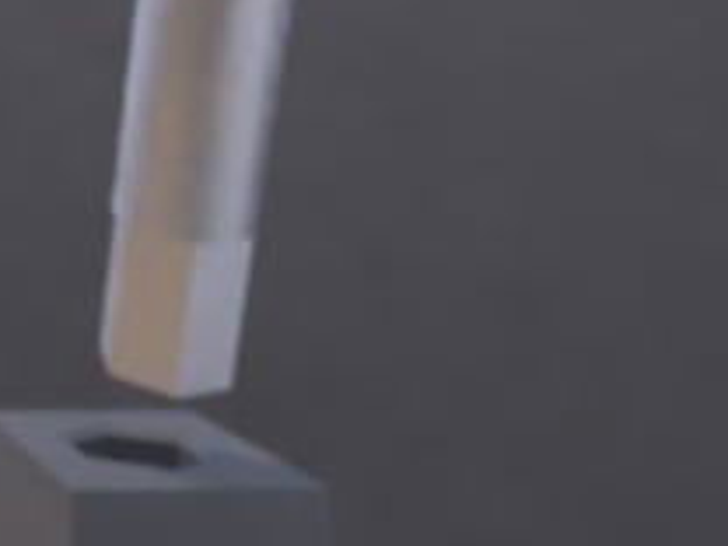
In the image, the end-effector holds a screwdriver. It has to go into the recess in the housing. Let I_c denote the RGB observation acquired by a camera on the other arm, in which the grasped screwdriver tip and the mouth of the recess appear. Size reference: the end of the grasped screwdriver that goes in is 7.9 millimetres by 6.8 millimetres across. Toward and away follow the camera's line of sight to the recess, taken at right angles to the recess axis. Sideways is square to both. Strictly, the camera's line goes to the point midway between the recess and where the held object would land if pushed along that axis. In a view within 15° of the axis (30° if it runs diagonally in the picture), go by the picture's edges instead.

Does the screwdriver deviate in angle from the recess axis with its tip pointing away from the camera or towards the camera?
Away
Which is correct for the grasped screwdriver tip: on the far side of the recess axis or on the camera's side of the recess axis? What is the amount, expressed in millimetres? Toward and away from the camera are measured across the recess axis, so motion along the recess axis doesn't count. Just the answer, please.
2.6 mm to the camera's side
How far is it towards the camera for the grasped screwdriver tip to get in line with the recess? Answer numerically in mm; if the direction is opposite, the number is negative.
-2.6
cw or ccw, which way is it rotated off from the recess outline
cw
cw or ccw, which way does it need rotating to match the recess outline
ccw
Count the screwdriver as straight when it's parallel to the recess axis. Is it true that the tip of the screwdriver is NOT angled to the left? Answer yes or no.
no
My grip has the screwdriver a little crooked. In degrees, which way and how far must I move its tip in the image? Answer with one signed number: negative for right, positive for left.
-6°
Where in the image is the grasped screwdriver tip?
(161, 372)
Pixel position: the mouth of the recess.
(137, 445)
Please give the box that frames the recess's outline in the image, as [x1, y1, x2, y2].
[70, 427, 208, 465]
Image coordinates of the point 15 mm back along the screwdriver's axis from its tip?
(194, 136)
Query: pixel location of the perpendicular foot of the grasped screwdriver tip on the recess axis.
(138, 361)
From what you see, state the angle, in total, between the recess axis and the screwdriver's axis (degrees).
15
